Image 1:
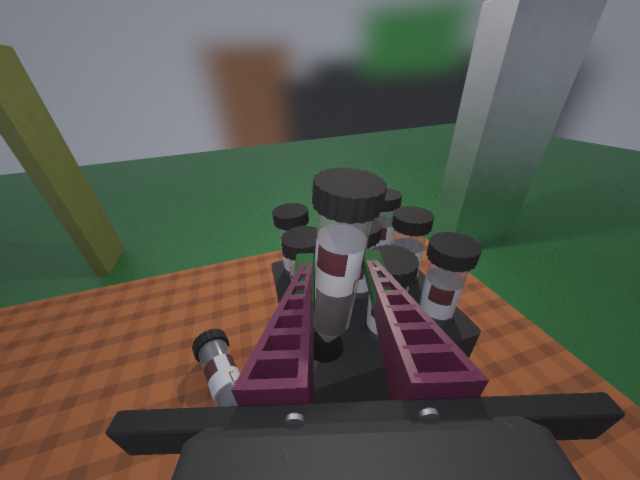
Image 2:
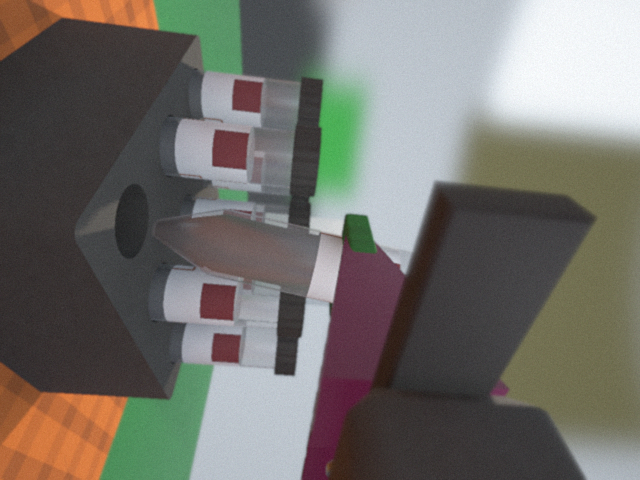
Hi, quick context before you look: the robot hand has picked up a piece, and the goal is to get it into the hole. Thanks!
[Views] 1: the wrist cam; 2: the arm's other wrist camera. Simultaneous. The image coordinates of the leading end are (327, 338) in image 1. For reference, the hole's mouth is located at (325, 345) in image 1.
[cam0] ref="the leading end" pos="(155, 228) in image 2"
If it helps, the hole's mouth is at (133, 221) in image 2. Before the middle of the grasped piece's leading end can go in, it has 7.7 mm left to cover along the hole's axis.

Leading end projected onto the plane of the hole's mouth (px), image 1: (327, 345)
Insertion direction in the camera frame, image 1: [0.05, 0.84, 0.54]
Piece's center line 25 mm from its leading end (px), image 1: (330, 316)
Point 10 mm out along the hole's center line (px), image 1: (324, 336)

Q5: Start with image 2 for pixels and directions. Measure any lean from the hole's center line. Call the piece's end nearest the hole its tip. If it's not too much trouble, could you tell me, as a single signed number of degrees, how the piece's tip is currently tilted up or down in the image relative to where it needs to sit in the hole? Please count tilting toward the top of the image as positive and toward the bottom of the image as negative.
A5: +8°

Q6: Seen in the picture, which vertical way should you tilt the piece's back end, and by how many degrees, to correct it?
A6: Up, 8°
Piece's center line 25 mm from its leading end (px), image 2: (224, 243)
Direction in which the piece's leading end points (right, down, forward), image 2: [-0.97, -0.22, -0.07]
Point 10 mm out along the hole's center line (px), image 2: (162, 224)
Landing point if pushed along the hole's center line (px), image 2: (133, 226)
